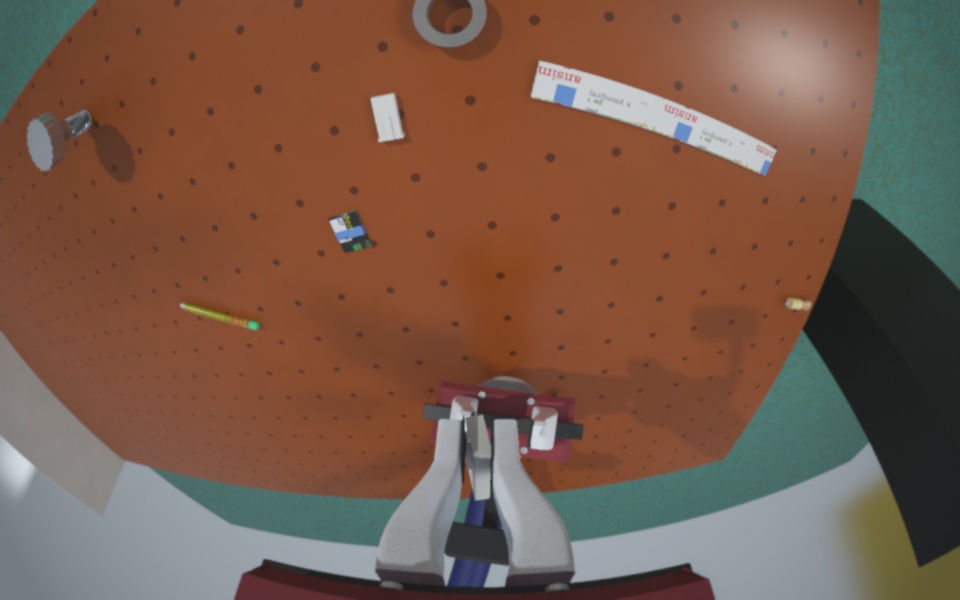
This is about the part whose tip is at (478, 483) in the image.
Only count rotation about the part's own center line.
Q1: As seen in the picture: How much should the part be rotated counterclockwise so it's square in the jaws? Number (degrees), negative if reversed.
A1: -10.8
